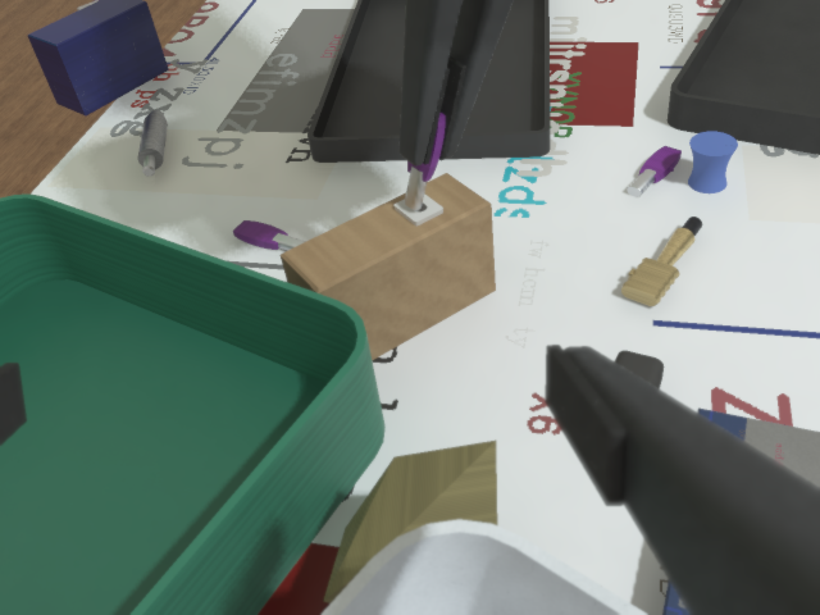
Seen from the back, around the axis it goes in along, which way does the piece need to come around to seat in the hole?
Clockwise
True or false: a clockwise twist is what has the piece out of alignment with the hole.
False
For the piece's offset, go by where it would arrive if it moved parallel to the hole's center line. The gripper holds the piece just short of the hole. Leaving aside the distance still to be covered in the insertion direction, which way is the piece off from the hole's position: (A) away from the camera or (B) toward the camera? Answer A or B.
B
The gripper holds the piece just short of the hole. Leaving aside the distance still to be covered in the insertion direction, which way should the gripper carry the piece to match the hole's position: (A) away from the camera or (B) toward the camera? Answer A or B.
A
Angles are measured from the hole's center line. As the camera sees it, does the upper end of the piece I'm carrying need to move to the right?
No
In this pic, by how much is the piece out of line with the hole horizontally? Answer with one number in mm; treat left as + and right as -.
+1.8 mm
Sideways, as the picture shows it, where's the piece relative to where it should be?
Too far left
